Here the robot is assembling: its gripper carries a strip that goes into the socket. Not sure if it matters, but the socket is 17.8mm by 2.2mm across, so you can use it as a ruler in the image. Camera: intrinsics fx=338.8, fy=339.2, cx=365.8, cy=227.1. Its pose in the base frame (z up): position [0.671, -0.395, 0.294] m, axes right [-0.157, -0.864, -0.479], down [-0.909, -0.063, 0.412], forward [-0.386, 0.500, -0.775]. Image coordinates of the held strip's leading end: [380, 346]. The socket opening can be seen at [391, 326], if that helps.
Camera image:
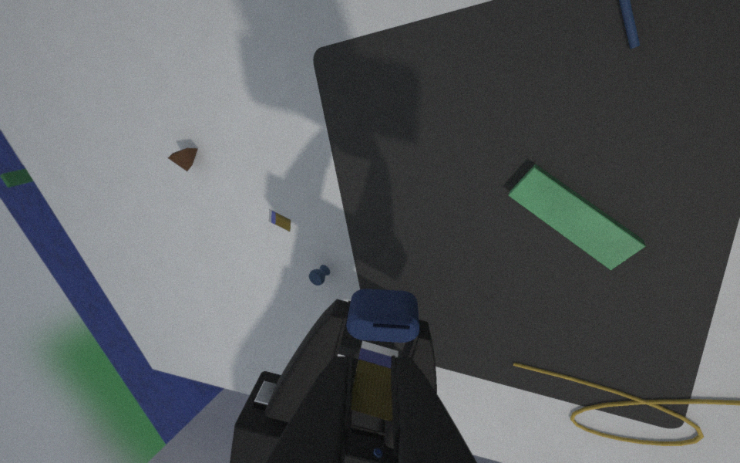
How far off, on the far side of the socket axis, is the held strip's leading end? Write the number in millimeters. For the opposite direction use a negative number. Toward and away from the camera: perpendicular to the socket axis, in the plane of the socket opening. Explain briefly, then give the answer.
Leading end at [380, 346], socket at [391, 326]
Gap along the axis ≈ 11.9 mm
Pushed straight in, it lands at [381, 327]
Its miss has a component of 1.3 px farther from the camera
Scale that way ≈ 1.52 px/mm
Offset = 1.3 / 1.52 = 0.9 mm
Answer: 0.9
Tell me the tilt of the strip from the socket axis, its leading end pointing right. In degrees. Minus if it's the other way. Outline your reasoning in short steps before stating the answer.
Leading end at [380, 346]
30 mm back along its center line: [371, 409]
If it were straight, that would be at [376, 410]
The difference has a component of 5.2 px left
At about 2.66 px/mm, that's 5.2 / 2.66 = 2.0 mm
Its tail end leans asin(2.0 / 30) = 4° that way, so its leading end points right
Answer: 4
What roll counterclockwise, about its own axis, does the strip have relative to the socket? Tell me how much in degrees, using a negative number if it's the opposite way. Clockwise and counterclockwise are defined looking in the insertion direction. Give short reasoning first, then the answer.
Across its leading end, its midline runs from [362, 341] to [397, 352]
Matched to the socket, that would run from [361, 344] to [398, 348]
So it's rolled about 14° clockwise
Answer: -14
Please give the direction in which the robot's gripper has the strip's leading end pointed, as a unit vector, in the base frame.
[0.08, 0.33, -0.94]
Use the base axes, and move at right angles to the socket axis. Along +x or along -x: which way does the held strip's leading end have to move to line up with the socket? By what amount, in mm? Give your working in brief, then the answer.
Move right ≈ 4.8 mm, along [-0.17, -0.90, -0.40]
Move farther from the camera ≈ -0.9 mm, along [-0.98, 0.19, -0.02]
x: 4.8 × -0.17 + -0.9 × -0.98 = 0.1 mm
Answer: +x, 0.1 mm
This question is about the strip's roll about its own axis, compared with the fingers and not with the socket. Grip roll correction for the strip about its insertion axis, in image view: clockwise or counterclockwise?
counterclockwise
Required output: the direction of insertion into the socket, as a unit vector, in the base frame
[0.09, 0.39, -0.91]
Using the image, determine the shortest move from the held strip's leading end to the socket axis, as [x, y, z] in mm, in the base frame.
[0.0, -4.5, -1.9]
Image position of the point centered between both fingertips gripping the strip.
[372, 368]
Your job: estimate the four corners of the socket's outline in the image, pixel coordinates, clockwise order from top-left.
[372, 323], [410, 326], [409, 329], [372, 327]
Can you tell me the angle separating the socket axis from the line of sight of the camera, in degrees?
45 degrees
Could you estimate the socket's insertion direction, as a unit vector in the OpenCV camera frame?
[0.08, -0.48, 0.87]
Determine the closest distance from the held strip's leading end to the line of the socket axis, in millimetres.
4.9 mm
